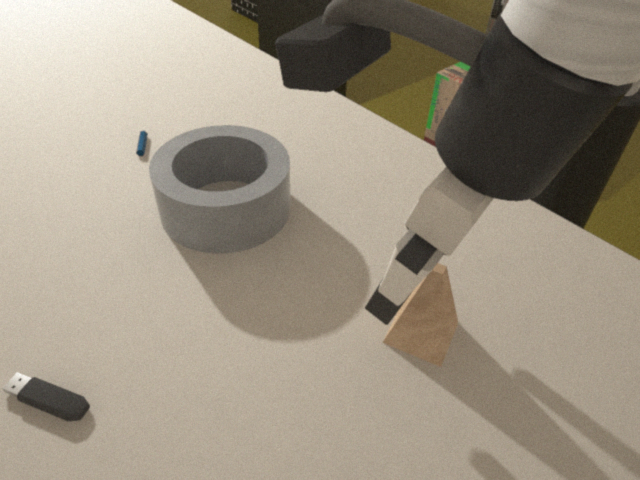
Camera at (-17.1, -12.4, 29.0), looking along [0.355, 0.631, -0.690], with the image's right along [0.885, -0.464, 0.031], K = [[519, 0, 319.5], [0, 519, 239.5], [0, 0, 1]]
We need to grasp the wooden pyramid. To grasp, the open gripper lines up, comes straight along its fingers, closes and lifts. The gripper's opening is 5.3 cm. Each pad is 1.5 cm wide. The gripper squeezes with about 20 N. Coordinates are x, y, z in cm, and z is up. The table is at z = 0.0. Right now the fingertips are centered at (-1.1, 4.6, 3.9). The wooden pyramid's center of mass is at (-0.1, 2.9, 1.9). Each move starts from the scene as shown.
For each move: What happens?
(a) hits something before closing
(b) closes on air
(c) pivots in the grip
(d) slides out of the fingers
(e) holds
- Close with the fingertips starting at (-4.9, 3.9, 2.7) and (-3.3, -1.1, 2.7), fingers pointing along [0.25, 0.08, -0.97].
b
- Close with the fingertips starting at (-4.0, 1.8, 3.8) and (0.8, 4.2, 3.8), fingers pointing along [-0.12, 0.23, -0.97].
e
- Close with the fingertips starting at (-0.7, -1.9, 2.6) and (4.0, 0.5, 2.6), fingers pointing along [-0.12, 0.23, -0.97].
b
